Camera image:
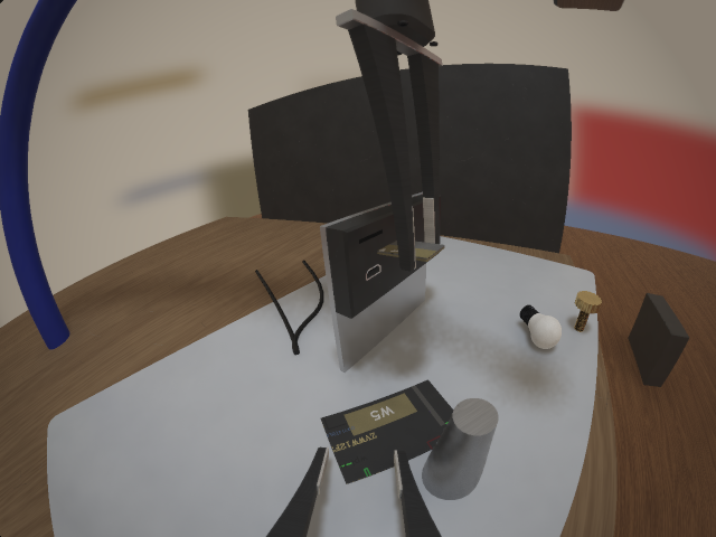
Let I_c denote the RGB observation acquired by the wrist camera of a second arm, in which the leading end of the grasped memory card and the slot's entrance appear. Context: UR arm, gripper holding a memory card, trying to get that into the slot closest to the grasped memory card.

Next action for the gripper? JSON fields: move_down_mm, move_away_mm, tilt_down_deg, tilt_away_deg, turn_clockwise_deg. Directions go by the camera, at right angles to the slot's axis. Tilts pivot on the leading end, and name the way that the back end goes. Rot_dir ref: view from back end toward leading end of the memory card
{"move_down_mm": -4.0, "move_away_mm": -1.7, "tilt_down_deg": 4, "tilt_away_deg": 1, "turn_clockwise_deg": -1}

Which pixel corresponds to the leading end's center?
[388, 246]

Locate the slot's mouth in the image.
[371, 236]

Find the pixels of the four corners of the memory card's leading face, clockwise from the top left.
[377, 250], [398, 239], [399, 242], [377, 254]

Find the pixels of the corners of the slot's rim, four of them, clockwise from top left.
[359, 239], [382, 229], [382, 233], [359, 244]

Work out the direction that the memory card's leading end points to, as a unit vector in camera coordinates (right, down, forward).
[-0.77, -0.16, 0.61]

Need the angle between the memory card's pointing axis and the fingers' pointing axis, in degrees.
90°

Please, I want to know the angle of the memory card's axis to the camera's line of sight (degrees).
57°

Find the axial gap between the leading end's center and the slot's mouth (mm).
13.0 mm

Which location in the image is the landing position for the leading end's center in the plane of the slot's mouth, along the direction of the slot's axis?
[371, 242]

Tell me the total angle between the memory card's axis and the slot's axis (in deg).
4°
